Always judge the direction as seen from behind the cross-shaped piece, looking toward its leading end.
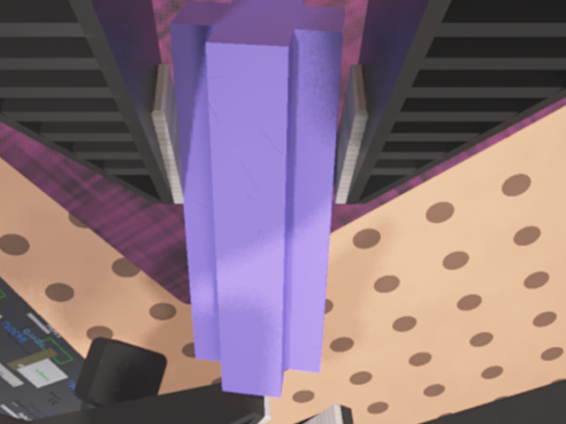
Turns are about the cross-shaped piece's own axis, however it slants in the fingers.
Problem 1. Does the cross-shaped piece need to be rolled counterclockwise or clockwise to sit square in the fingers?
counterclockwise

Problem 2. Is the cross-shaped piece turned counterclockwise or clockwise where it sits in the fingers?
clockwise
